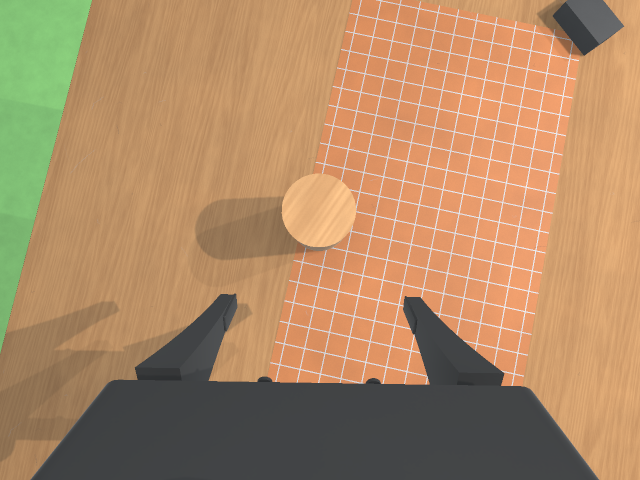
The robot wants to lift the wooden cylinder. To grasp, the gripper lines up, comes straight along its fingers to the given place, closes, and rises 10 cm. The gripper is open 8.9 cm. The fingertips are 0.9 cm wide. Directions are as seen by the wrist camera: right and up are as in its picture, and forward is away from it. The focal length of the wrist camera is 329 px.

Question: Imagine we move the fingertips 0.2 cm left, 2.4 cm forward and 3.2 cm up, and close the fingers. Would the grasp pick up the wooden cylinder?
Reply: No.

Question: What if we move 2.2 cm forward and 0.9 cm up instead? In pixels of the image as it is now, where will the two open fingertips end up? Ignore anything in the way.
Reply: (246, 278) and (394, 280)

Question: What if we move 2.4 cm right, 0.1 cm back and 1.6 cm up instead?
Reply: (281, 271) and (449, 273)

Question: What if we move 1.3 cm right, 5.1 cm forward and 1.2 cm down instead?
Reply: (274, 304) and (403, 306)

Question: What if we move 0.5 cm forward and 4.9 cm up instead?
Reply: (239, 208) and (401, 211)
